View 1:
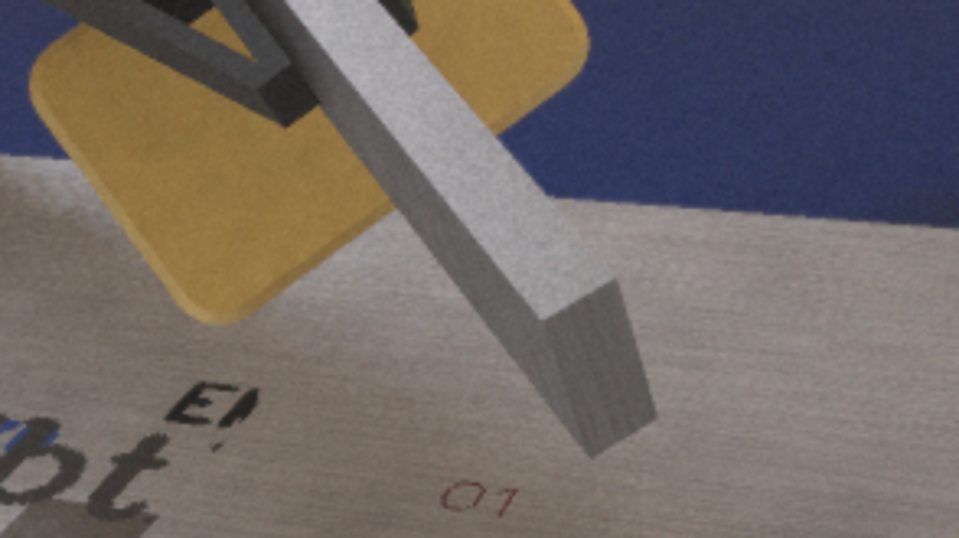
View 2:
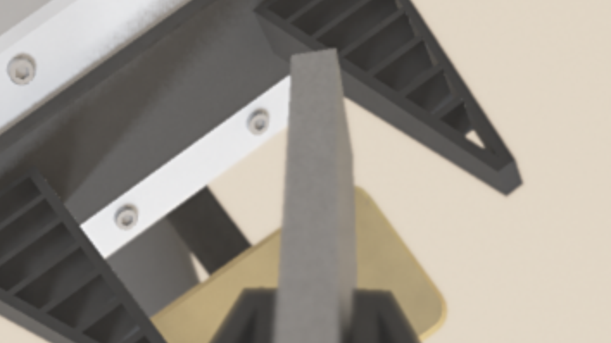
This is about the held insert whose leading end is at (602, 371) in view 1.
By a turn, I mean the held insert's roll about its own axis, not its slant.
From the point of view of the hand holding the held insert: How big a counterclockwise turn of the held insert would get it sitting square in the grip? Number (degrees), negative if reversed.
-10
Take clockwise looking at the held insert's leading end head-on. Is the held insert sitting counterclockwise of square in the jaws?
No
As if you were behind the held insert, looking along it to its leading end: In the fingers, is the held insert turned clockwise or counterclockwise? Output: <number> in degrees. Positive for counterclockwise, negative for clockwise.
+10
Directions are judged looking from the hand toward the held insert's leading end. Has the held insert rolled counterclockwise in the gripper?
Yes
